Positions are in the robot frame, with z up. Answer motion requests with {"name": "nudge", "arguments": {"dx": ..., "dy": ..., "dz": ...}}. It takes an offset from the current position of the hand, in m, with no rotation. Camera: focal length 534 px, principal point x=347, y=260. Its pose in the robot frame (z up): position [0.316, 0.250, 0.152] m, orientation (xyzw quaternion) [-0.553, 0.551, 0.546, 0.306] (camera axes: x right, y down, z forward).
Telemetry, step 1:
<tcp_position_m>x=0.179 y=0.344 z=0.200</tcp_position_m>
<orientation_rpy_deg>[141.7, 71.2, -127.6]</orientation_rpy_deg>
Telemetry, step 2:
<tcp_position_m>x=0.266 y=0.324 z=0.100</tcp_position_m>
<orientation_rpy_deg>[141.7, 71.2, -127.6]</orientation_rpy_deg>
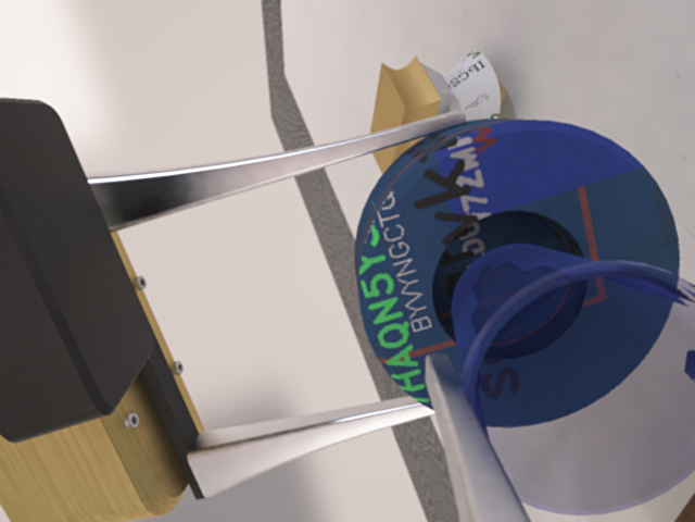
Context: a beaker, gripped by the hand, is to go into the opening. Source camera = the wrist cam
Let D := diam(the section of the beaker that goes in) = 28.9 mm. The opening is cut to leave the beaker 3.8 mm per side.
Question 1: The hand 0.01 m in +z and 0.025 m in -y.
{"name": "nudge", "arguments": {"dx": 0.000, "dy": -0.025, "dz": 0.010}}

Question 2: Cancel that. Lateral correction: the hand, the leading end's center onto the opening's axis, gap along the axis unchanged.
{"name": "nudge", "arguments": {"dx": 0.003, "dy": 0.000, "dz": -0.001}}
